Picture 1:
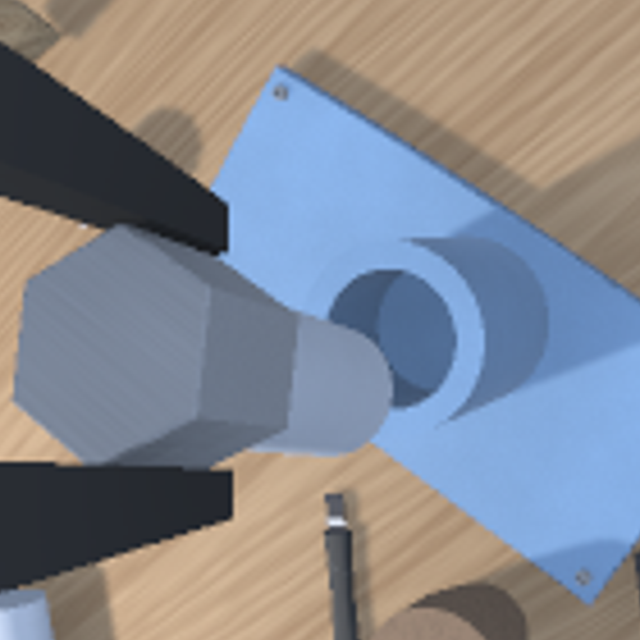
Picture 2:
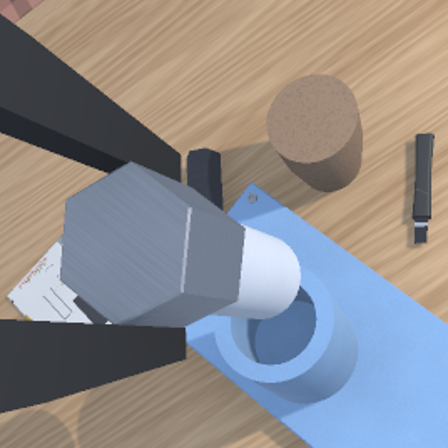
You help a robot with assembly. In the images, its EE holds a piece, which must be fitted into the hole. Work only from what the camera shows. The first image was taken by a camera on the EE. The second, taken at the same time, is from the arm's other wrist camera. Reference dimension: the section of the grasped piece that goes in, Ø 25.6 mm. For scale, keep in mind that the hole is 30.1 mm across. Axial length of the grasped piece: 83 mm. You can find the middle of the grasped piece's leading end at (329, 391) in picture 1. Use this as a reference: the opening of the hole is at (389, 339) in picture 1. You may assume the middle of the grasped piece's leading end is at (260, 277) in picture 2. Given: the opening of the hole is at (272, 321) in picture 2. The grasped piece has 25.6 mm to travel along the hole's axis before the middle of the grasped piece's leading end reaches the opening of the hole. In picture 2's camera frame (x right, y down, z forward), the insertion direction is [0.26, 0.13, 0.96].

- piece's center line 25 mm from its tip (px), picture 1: (278, 380)
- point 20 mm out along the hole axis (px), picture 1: (350, 348)
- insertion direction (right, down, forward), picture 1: [0.40, -0.28, 0.88]
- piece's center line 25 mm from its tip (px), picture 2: (229, 269)
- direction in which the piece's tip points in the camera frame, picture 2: [0.34, -0.07, 0.94]
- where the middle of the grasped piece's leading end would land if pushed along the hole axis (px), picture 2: (281, 299)
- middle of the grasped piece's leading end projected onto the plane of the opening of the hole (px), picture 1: (380, 375)
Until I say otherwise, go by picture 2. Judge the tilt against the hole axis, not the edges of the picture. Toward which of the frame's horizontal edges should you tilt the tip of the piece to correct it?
Toward the bottom edge
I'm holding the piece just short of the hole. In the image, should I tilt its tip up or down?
Down
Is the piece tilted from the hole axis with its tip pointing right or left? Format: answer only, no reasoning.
right
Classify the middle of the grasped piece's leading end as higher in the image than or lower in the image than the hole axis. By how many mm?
7 mm higher
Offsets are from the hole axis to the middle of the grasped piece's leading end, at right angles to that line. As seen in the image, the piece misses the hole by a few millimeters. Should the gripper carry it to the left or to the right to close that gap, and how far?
To the left, 3 mm
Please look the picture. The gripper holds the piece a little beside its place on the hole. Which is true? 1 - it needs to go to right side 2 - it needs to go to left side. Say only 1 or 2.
2
